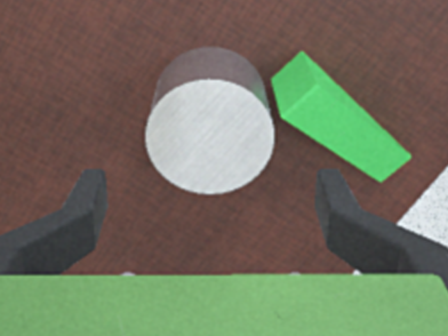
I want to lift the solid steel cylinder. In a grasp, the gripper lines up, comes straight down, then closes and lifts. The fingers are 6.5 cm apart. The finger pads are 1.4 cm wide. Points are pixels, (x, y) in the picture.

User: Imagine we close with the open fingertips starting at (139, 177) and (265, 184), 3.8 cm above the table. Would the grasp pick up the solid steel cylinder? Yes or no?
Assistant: No
